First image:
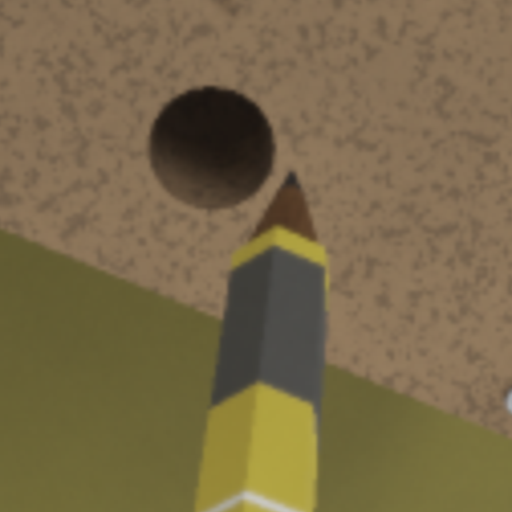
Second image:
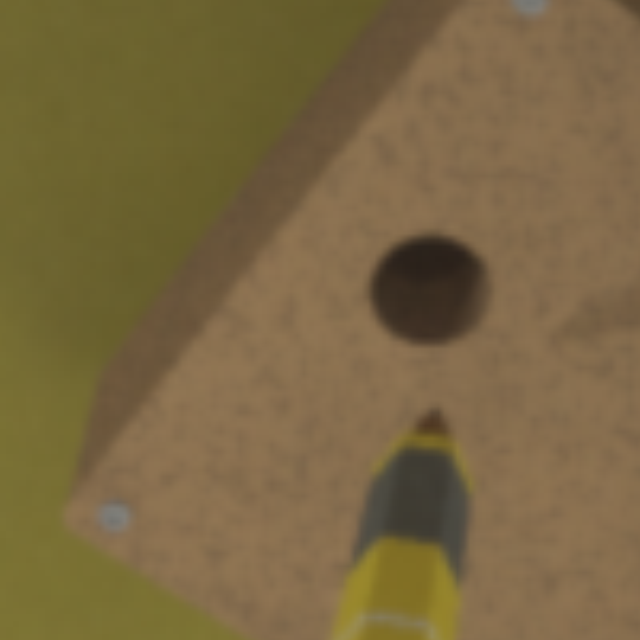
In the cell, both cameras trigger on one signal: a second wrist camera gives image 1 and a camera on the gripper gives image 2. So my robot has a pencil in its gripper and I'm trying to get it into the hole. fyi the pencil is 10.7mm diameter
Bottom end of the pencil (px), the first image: (292, 176)
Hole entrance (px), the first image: (211, 149)
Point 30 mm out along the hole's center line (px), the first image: (208, 257)
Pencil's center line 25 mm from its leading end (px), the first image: (278, 302)
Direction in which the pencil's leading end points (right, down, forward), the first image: [0.08, -0.66, 0.75]
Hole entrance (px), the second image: (430, 291)
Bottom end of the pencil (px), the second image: (434, 410)
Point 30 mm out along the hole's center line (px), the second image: (441, 402)
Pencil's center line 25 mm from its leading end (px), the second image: (419, 495)
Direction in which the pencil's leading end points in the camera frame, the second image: [0.11, -0.47, 0.87]
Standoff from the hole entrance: 13.6 mm
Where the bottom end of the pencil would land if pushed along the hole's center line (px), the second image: (430, 360)
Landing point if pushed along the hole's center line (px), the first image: (289, 131)

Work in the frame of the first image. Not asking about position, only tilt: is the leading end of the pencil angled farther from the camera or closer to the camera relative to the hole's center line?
Closer

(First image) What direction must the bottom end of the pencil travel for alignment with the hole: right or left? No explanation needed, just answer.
Left

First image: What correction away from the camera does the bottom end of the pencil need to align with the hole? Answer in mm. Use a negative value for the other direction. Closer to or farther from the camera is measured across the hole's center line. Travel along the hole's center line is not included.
2.0

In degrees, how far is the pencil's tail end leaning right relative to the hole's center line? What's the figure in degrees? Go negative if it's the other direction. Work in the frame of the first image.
-4.5

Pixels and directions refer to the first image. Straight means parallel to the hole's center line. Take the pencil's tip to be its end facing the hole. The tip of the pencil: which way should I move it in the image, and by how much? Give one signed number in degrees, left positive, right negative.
4.5°
